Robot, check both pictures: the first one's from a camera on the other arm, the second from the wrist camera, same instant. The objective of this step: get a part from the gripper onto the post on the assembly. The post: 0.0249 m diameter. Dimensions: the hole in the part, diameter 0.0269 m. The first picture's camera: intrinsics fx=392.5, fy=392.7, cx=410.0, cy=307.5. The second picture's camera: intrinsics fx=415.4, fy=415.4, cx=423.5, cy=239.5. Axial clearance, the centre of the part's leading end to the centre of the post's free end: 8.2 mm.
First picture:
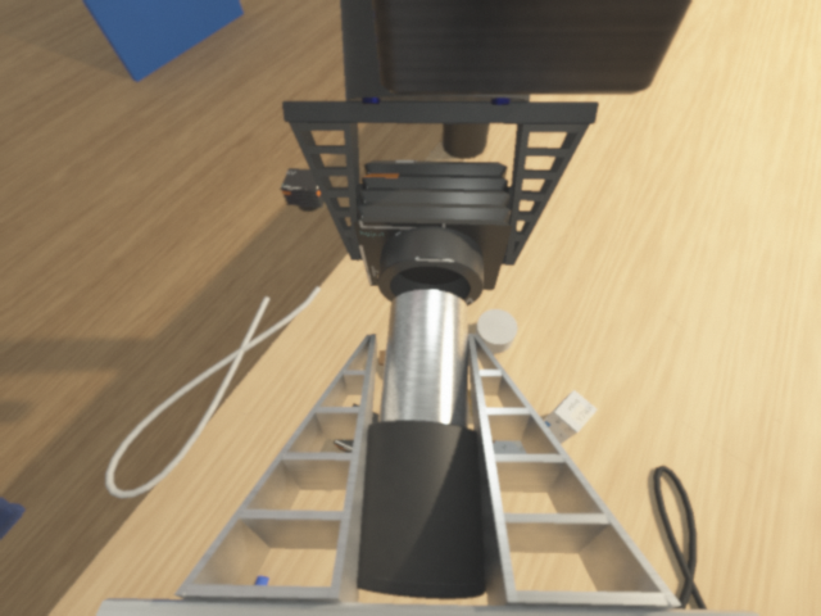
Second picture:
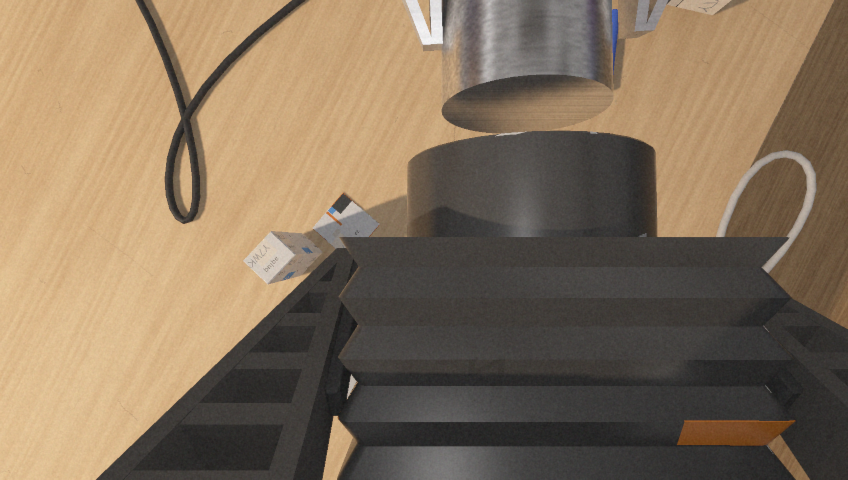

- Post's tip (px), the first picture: (428, 310)
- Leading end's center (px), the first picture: (429, 289)
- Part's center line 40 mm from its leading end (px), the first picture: (434, 199)
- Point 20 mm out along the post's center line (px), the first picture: (431, 259)
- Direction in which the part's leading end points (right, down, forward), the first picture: [-0.07, 0.88, -0.47]
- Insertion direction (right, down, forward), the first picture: [-0.07, 0.88, -0.47]
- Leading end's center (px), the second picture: (523, 164)
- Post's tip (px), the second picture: (523, 109)
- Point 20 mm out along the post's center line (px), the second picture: (524, 241)
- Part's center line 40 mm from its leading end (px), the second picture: (525, 431)
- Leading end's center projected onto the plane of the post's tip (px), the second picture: (522, 111)
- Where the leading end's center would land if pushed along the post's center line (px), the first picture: (428, 310)
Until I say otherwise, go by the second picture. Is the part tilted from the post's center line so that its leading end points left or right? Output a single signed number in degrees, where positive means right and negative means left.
0
